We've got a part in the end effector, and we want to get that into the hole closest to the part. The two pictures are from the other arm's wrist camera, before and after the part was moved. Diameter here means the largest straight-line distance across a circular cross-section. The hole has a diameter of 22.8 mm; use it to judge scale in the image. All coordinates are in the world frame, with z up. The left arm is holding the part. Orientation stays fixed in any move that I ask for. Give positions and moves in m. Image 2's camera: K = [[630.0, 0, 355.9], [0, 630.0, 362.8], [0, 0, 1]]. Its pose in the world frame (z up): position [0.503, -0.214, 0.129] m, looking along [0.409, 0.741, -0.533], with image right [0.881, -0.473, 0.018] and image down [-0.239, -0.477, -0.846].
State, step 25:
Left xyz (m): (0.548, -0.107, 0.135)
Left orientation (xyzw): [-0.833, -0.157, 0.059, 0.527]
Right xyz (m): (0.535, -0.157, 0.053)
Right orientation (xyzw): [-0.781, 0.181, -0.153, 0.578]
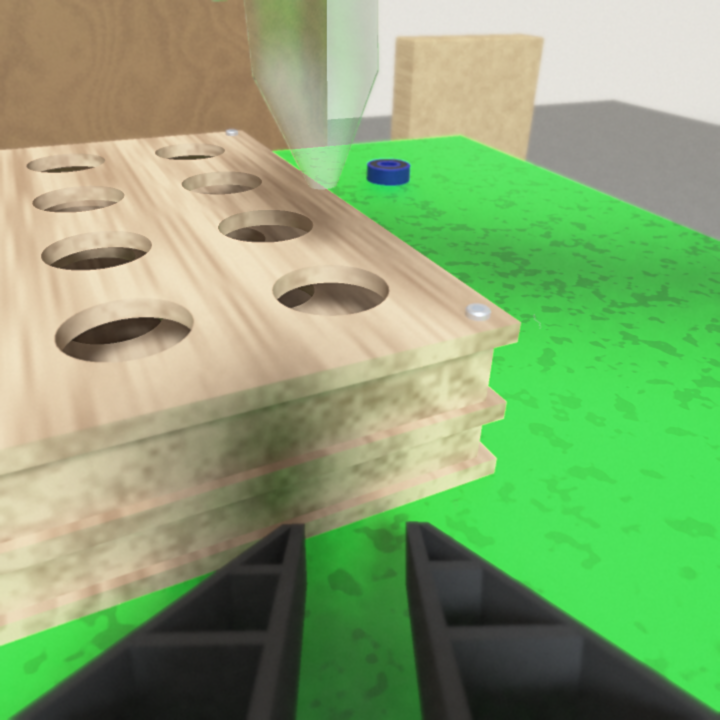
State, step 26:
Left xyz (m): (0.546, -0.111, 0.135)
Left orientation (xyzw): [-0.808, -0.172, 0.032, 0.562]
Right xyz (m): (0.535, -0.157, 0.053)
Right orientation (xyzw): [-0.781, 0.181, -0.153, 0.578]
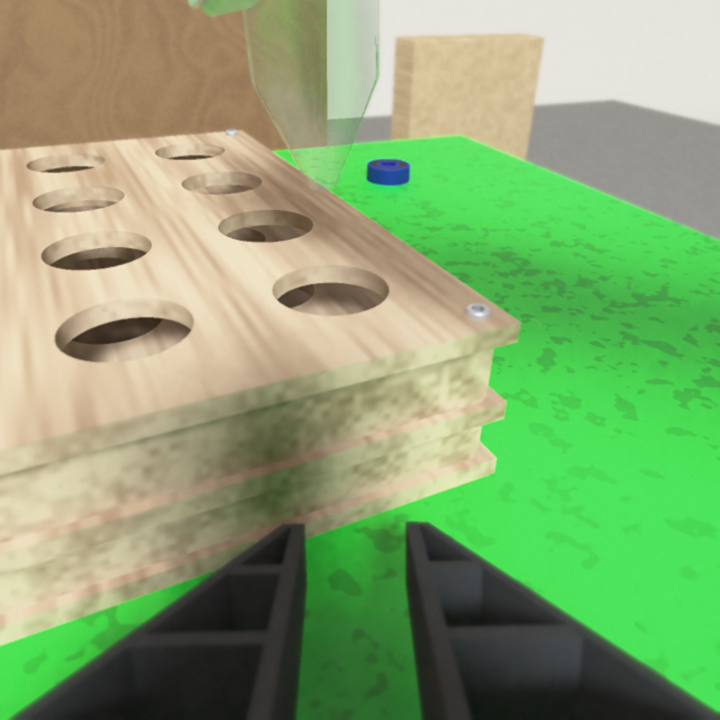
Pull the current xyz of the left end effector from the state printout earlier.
(0.546, -0.111, 0.135)

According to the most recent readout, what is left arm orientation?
[-0.808, -0.172, 0.032, 0.562]
